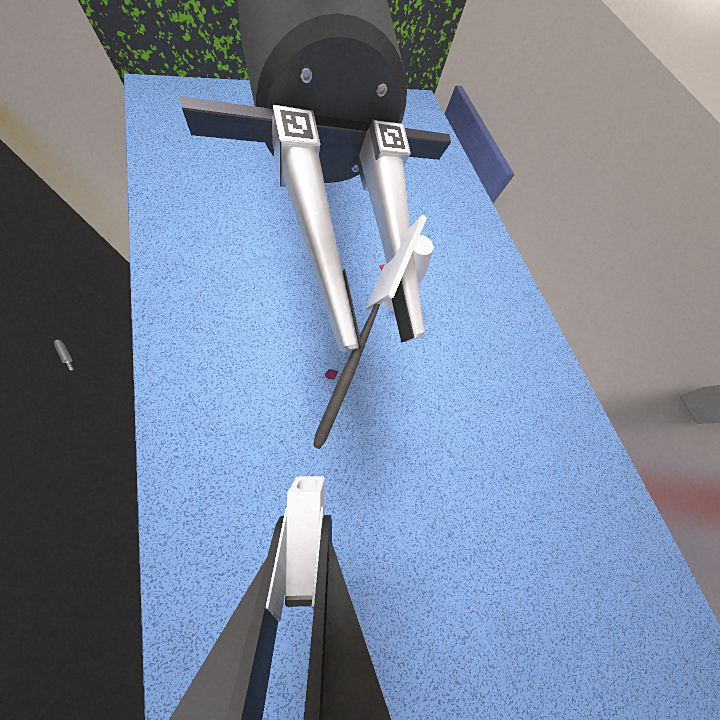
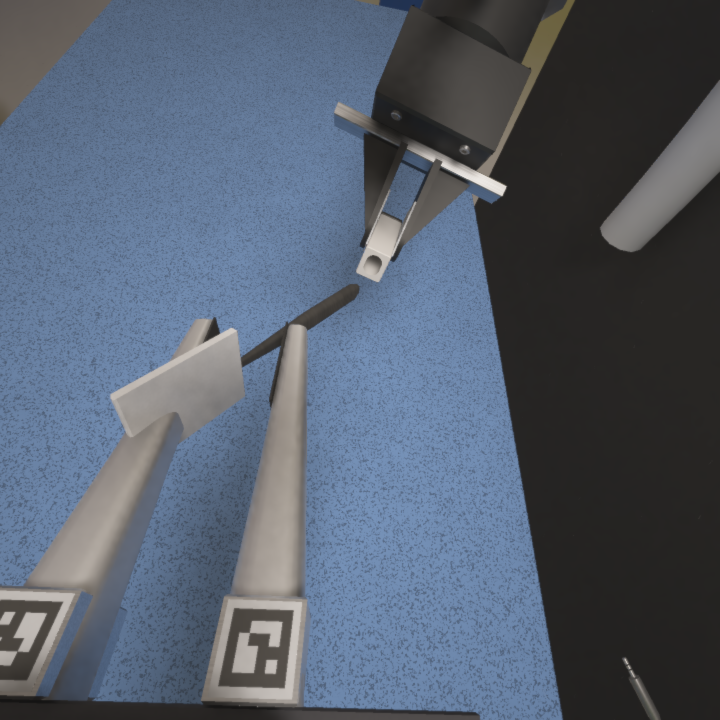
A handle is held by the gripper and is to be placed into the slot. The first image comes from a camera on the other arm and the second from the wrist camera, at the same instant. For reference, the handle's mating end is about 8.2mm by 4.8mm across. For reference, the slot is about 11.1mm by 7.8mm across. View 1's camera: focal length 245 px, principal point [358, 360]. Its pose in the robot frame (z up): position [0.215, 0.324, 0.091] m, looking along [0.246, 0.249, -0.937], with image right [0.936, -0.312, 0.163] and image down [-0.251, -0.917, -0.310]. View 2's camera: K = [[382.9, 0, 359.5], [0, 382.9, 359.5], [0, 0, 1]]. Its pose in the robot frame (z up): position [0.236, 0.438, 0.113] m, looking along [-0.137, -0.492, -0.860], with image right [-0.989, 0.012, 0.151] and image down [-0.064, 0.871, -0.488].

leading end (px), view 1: [316, 446]
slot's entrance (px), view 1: [307, 483]
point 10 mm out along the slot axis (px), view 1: [307, 458]
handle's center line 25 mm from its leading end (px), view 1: [339, 393]
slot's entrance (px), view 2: [372, 265]
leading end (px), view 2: [356, 288]
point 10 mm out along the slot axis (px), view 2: [368, 276]
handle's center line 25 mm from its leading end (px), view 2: [322, 310]
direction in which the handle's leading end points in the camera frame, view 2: [0.57, -0.49, 0.66]
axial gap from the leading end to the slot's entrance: 13.0 mm
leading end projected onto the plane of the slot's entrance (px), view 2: [362, 274]
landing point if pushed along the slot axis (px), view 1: [316, 477]
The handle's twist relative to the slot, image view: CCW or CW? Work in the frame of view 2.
CCW
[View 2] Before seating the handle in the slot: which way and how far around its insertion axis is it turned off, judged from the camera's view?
counterclockwise 16°
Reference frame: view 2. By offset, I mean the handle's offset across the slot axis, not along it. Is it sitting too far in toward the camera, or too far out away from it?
Too far out away from it
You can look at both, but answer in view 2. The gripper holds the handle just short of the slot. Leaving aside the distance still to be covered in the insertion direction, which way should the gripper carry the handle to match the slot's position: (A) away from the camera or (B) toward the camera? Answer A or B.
B
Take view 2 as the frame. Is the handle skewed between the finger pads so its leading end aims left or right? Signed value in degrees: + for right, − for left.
34
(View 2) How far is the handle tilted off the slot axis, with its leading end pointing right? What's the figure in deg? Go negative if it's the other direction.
23
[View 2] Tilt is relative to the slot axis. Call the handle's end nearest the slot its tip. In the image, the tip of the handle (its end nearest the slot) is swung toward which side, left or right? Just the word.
right
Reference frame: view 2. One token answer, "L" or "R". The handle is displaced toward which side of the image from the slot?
L
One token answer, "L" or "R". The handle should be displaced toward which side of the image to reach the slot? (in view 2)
R
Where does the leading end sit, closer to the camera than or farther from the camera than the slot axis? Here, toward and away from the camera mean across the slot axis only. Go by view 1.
farther
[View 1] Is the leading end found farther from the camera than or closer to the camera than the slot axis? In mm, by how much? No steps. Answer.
6.3 mm farther
